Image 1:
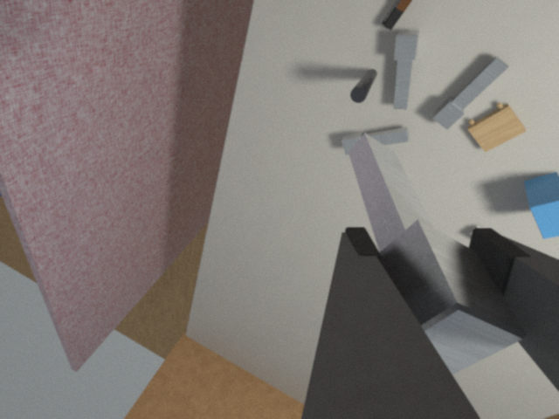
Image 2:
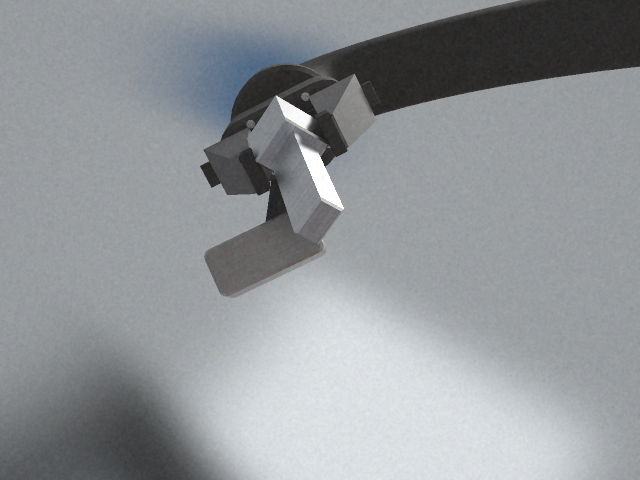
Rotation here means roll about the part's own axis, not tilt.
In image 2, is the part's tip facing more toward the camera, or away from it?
Toward

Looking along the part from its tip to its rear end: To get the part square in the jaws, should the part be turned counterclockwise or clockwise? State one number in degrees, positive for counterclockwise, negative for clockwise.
-31
